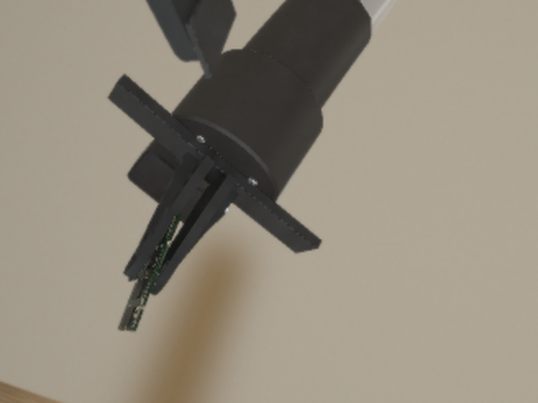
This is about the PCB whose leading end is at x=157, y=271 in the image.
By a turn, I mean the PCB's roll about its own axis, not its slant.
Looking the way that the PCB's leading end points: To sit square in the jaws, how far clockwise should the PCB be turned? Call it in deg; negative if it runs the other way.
-10.1
